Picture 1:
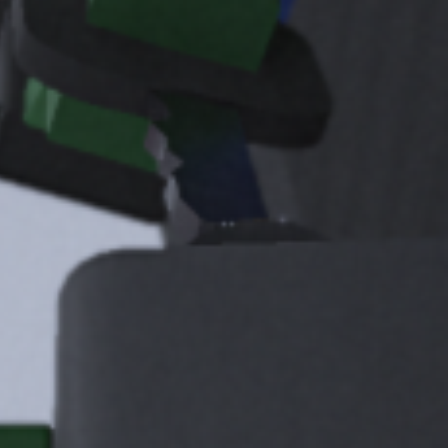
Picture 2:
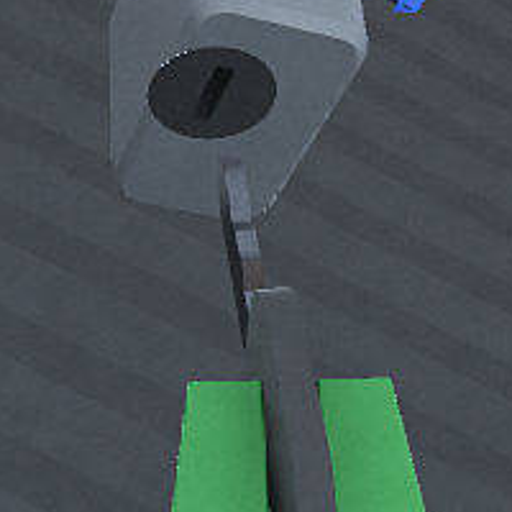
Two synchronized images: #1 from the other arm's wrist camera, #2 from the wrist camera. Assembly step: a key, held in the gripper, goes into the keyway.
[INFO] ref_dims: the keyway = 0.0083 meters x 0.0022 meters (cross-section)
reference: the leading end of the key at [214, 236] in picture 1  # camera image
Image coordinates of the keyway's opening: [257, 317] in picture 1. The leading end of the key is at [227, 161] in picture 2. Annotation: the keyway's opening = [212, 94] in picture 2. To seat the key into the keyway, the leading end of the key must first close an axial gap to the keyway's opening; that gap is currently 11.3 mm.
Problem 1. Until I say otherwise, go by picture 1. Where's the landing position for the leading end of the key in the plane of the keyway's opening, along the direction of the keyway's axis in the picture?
[223, 321]

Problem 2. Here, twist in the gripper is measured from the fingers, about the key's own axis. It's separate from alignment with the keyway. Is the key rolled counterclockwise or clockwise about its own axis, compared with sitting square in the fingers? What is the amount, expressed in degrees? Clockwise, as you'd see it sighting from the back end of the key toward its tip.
Clockwise, 2 degrees

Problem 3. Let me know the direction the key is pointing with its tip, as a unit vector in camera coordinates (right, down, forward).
[0.09, 0.52, -0.85]

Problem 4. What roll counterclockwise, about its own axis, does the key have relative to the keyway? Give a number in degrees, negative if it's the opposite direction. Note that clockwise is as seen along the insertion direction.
18

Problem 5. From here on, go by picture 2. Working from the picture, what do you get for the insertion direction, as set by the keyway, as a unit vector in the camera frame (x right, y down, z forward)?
[-0.04, -0.86, 0.51]

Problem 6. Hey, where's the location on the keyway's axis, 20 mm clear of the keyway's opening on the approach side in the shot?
[223, 240]

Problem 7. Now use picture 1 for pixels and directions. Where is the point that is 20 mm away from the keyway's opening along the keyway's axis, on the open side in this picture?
[238, 175]

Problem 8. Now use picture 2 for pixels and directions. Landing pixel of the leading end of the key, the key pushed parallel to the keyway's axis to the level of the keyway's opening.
[220, 80]

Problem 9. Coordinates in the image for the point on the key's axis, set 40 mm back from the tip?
[288, 498]

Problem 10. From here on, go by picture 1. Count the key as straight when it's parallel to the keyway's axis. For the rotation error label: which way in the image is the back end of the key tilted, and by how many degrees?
Left, 3°

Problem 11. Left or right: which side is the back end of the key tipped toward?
Left

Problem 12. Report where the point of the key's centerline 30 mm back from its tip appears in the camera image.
[176, 78]

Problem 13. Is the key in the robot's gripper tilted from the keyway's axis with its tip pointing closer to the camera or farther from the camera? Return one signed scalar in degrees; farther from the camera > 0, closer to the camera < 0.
-3

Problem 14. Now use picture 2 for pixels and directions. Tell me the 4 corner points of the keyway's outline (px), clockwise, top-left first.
[216, 65], [235, 69], [208, 121], [189, 117]
